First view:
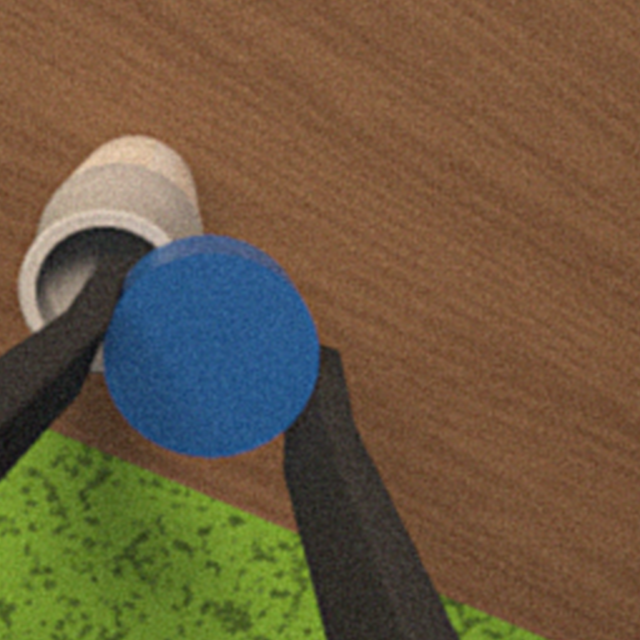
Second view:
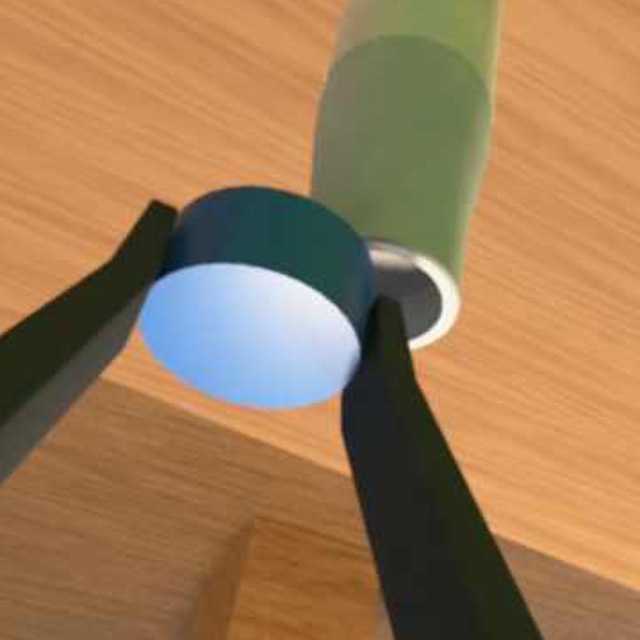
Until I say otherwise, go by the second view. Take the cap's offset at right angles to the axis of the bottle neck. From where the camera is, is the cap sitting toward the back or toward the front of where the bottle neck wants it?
front

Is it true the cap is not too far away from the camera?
Yes

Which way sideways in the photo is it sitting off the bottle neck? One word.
left

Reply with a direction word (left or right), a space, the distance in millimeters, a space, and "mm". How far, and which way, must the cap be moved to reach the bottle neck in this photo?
right 17 mm

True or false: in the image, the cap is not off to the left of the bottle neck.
False
